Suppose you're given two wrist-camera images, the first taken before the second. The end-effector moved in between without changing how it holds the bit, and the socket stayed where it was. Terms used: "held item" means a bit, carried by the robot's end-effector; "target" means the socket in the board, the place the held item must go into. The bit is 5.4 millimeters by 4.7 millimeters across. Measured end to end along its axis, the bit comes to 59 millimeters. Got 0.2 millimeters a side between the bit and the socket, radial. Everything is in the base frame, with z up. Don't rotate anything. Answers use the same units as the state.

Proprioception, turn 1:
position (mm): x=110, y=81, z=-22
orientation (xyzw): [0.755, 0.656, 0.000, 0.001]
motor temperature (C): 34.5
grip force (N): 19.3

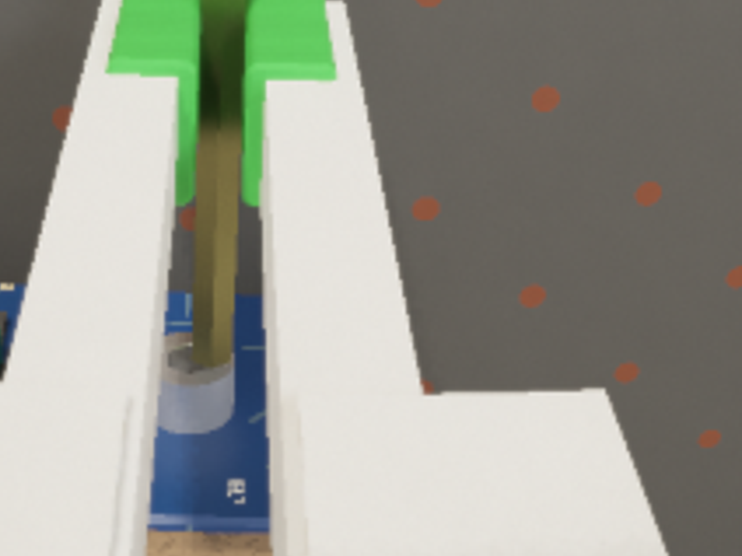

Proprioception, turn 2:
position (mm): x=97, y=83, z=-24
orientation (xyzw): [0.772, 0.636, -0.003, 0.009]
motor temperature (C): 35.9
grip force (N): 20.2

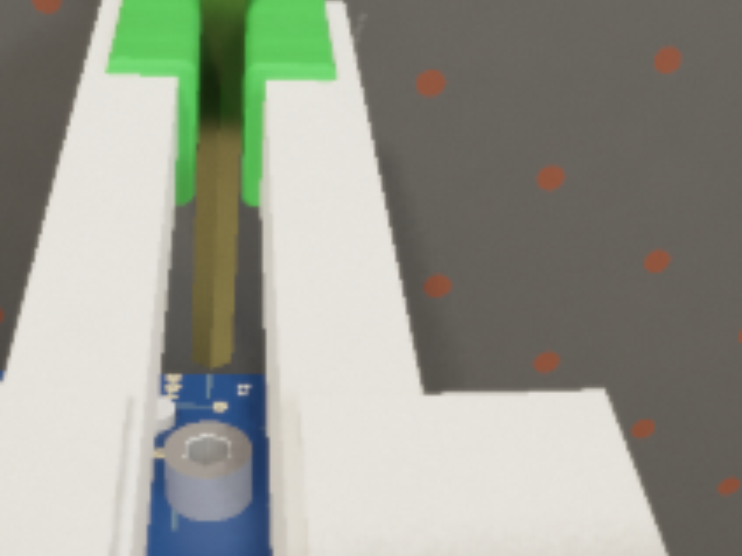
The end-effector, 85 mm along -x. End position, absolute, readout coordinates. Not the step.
x=12, y=83, z=-24
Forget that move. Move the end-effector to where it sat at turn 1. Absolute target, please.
x=110, y=81, z=-22
